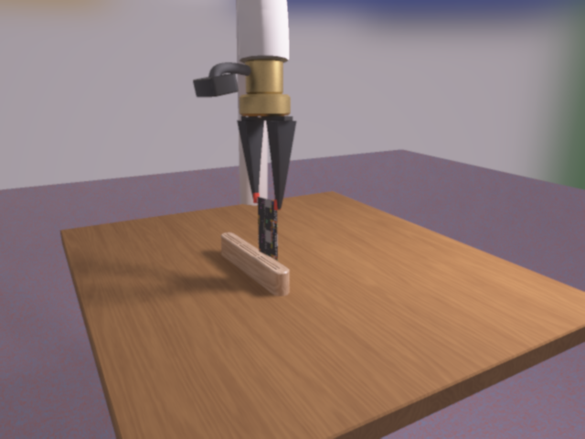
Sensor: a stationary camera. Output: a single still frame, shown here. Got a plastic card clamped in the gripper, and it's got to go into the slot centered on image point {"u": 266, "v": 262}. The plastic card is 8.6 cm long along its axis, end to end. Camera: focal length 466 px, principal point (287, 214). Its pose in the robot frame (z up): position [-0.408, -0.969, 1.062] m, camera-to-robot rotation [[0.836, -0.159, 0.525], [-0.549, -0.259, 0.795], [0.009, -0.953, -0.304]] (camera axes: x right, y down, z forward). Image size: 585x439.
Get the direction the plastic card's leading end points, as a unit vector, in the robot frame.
[-0.04, -0.09, -1.00]

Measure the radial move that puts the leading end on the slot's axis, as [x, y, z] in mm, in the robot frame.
[-3.3, -1.7, 0.0]

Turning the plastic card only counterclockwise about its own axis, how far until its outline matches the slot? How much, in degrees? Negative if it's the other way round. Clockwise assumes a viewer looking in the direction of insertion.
0

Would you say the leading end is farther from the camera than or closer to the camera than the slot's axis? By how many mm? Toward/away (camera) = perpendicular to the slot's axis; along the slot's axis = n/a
Hard to tell from this view: somewhere between 8.0 mm closer and 8.0 mm farther. A closer look or another angle would help.

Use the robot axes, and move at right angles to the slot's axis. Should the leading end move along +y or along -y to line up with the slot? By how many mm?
Hard to tell from this view: probably between 6.0 mm -y and 5.0 mm +y. A closer look or another angle would help.

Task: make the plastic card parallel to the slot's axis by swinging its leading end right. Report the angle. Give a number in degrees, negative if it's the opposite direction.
-1

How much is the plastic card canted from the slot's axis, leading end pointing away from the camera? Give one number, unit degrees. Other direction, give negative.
-5

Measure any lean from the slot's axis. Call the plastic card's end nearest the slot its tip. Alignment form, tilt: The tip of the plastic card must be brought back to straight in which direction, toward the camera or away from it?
The tip must be brought back 5° away from the camera.

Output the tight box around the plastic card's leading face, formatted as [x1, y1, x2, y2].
[259, 251, 277, 260]

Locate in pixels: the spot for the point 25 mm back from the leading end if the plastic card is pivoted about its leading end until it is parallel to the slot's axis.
(267, 240)

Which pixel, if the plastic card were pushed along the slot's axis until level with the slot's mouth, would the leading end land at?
(267, 262)
